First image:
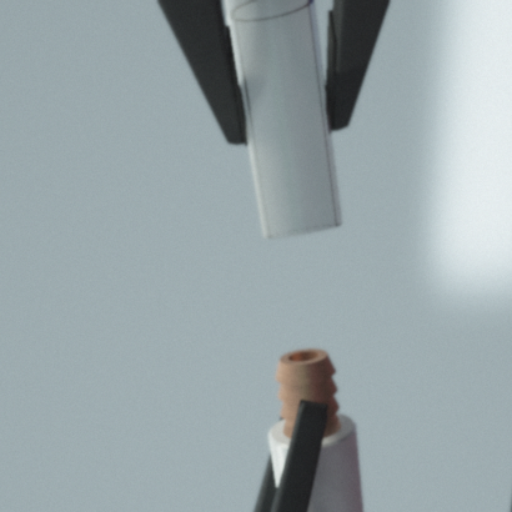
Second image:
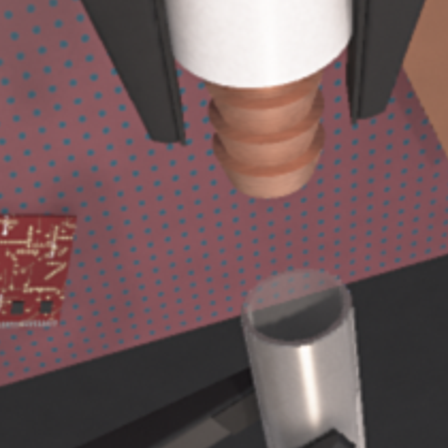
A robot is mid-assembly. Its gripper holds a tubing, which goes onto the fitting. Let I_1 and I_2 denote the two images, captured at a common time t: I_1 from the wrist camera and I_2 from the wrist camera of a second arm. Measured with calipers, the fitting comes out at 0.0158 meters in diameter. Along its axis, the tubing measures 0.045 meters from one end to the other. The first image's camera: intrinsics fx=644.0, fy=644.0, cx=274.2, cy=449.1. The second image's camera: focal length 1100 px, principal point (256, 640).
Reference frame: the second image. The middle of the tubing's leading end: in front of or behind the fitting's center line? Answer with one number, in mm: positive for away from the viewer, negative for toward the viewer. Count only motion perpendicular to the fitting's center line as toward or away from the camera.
3.7
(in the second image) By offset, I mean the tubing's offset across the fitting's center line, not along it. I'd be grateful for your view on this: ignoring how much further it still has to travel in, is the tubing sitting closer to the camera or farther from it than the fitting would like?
farther
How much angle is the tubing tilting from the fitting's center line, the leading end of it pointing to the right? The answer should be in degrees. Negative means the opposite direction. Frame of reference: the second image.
-4
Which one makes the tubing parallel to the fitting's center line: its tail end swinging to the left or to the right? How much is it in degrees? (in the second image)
left, 4°
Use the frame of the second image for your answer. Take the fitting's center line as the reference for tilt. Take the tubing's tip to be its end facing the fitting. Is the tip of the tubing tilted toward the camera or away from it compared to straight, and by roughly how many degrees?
Away from the camera, 2°
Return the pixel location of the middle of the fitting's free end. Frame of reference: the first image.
(303, 356)
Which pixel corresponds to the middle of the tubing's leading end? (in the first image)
(303, 231)
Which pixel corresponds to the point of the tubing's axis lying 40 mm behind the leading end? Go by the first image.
(275, 37)
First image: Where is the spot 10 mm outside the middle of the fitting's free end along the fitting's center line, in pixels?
(298, 317)
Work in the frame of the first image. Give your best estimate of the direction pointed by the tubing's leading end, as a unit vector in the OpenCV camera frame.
[0.17, 0.91, 0.37]
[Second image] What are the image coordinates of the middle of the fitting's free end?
(270, 168)
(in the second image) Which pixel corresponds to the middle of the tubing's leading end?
(295, 306)
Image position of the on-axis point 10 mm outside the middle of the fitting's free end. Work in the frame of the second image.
(274, 226)
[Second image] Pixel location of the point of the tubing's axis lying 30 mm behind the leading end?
(313, 426)
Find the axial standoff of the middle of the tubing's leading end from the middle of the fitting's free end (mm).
29.8 mm
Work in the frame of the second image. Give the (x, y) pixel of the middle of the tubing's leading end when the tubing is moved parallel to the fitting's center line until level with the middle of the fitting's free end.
(286, 150)
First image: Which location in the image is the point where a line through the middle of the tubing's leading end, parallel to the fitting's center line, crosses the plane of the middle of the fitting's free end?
(316, 351)
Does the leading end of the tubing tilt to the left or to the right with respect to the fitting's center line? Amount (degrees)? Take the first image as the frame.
right, 2°
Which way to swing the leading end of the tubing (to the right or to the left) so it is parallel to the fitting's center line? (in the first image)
left
